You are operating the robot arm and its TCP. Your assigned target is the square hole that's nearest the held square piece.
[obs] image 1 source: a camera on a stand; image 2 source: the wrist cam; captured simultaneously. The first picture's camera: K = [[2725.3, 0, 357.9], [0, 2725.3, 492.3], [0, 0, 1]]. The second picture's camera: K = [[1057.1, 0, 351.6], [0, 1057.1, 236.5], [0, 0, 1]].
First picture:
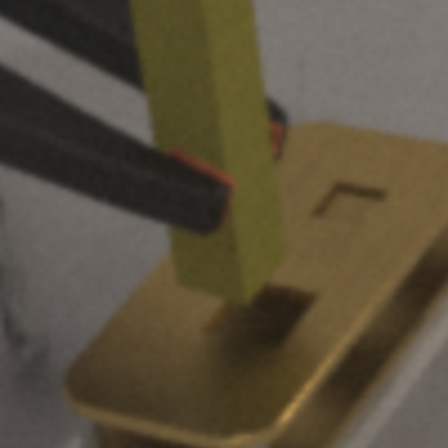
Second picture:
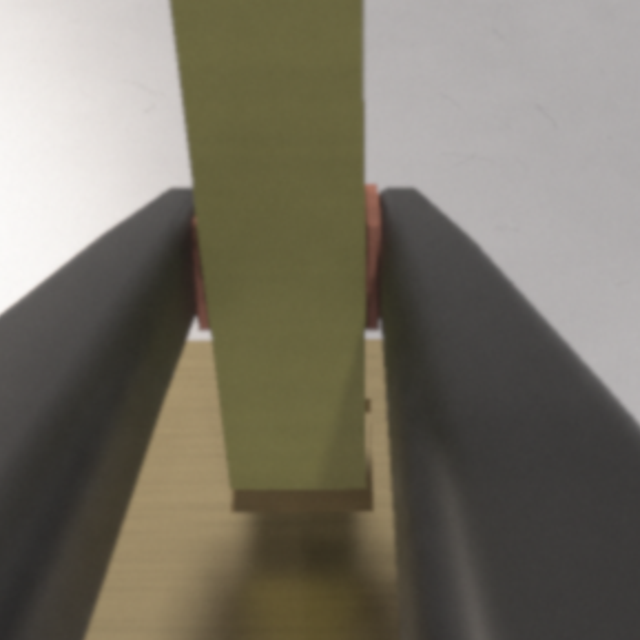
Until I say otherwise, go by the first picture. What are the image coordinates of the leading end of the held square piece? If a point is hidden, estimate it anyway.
[232, 271]

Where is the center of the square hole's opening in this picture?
[260, 313]

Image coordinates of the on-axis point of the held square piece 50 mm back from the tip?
[201, 65]

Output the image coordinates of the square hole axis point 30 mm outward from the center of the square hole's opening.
[233, 193]

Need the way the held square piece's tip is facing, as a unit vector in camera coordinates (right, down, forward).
[0.08, 0.72, 0.68]

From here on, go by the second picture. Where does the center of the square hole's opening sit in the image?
[303, 452]

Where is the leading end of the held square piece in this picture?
[300, 437]

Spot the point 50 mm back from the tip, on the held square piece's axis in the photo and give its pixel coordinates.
[280, 87]

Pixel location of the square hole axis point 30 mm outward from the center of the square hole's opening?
[295, 295]

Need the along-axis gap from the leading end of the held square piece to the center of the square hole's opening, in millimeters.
9.6 mm

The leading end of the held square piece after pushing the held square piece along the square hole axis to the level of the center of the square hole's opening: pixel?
[302, 482]

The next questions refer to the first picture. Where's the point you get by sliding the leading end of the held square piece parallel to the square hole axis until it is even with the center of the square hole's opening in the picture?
[240, 308]

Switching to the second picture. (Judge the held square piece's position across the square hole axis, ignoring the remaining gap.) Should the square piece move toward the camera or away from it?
away

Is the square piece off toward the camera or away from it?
toward

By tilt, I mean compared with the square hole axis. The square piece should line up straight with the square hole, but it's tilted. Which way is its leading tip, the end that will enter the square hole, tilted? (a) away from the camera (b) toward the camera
b

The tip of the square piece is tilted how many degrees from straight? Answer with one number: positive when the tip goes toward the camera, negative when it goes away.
+4°

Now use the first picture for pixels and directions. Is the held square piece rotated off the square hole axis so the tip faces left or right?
Left
